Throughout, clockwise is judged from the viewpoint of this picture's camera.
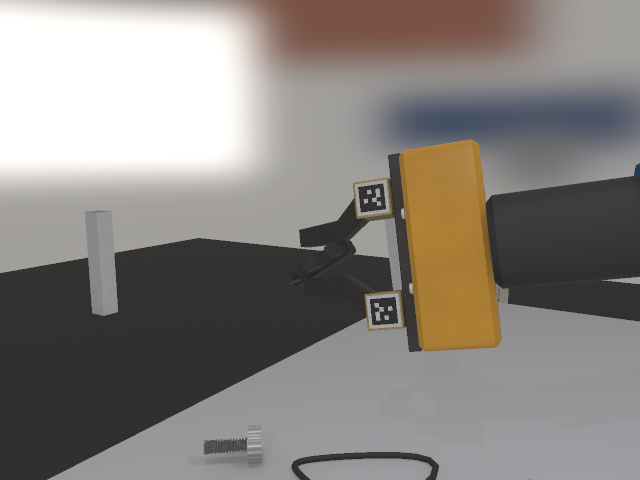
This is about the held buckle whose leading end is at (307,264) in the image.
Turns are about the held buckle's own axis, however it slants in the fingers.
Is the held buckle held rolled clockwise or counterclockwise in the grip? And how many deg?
counterclockwise, 25°
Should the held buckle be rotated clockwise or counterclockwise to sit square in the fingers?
clockwise
